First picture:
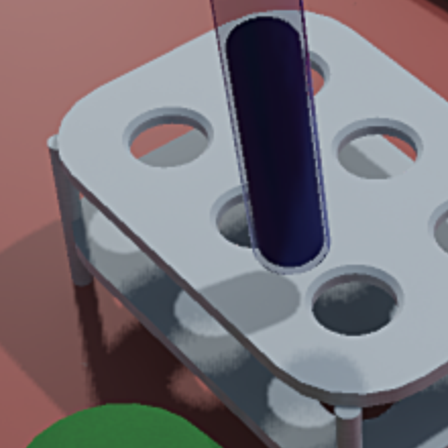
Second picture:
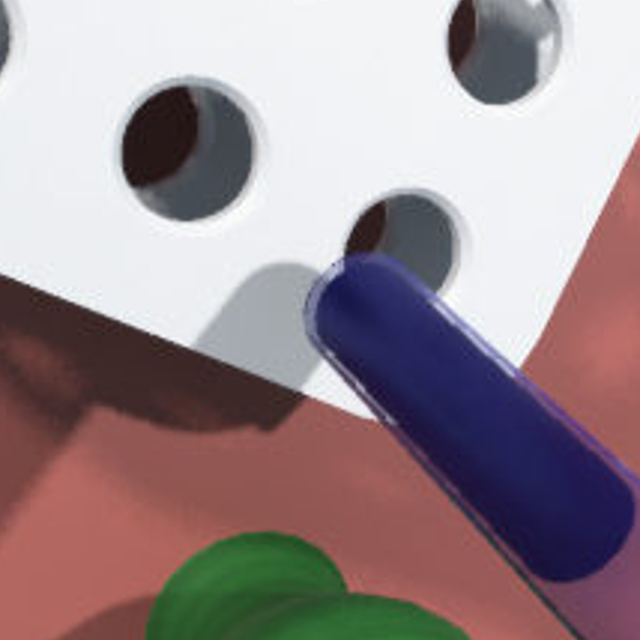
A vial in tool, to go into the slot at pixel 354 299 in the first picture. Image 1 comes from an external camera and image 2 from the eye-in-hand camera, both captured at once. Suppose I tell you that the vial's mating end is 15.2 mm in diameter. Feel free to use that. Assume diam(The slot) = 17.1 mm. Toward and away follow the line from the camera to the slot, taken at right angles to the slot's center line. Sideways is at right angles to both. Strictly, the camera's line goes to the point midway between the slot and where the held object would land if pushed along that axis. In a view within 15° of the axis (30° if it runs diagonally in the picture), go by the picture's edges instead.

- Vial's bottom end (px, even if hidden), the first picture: [291, 246]
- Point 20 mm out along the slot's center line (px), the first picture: [351, 226]
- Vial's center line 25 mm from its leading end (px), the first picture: [279, 163]
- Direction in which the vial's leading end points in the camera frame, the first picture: [0.05, 0.58, 0.81]
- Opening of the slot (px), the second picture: [407, 259]
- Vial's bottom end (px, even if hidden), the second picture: [358, 306]
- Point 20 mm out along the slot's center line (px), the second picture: [469, 294]
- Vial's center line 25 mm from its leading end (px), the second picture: [443, 391]
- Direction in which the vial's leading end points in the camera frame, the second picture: [-0.50, -0.48, 0.72]
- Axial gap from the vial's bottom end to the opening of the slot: 12.5 mm
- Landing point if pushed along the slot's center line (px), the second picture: [324, 283]
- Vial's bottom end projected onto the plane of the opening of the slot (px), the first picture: [294, 291]
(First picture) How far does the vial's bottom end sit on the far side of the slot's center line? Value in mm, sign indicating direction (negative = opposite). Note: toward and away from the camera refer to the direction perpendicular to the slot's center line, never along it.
3.1
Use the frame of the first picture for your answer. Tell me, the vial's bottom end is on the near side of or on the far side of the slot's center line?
Far side
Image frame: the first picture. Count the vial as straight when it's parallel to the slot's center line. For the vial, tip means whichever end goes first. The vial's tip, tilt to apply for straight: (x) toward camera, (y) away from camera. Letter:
x
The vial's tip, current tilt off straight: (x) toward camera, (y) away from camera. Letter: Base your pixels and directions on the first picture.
y
